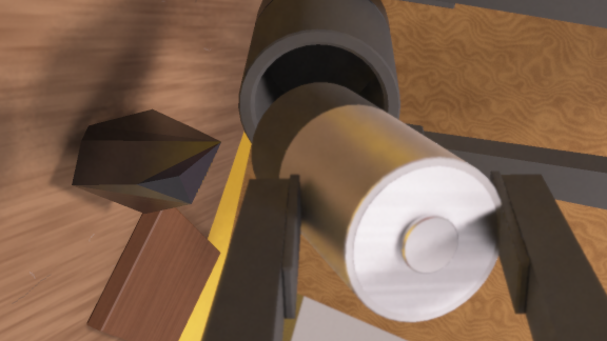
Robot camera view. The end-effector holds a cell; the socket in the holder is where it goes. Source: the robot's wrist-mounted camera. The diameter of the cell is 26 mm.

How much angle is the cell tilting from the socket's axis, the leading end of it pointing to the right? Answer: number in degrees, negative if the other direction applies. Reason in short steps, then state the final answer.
Leading end at (316,148)
50 mm back along its center line: (427,242)
If it were straight, that would be at (309,297)
The difference has a component of 115.7 px to the right
At about 6.82 px/mm, that's 115.7 / 6.82 = 17.0 mm
Its rear end leans asin(17.0 / 50) = 20° that way, so its leading end points to the left
Final answer: -20

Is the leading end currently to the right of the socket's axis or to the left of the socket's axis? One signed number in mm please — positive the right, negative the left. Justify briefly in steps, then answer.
Leading end at (316,148), socket at (319,107)
Gap along the axis ≈ 24.6 mm
Pushed straight in, it lands at (318,98)
Its miss has a component of 1.8 px to the left
Scale that way ≈ 4.65 px/mm
Offset = 1.8 / 4.65 = 0.4 mm
Final answer: -0.4

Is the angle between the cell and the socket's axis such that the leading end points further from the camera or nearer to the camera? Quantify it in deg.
Further, 10 degrees

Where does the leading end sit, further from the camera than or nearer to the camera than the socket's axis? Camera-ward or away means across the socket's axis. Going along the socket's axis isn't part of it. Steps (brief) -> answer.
Leading end at (316,148), socket at (319,107)
Gap along the axis ≈ 24.6 mm
Pushed straight in, it lands at (318,98)
Its miss has a component of 9.0 px nearer to the camera
Scale that way ≈ 4.28 px/mm
Offset = 9.0 / 4.28 = 2.1 mm
Final answer: Nearer

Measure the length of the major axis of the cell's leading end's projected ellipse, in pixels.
135 px

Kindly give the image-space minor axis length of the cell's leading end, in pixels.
121 px

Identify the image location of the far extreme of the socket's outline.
(317,165)

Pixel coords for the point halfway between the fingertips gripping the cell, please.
(395,195)

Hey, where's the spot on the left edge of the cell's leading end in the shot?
(250,151)

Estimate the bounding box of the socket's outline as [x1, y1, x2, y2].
[254, 45, 384, 165]

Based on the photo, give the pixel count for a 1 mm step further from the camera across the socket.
4.3

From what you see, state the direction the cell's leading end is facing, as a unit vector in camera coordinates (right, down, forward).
[-0.38, -0.31, 0.87]

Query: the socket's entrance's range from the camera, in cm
20.8 cm

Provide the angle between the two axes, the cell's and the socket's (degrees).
22 degrees
